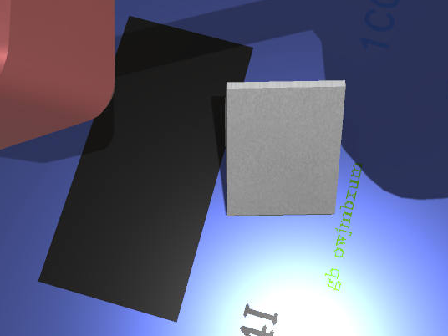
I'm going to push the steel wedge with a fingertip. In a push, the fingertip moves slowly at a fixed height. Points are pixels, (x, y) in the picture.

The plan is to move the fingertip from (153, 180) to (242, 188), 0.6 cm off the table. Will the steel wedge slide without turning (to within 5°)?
No
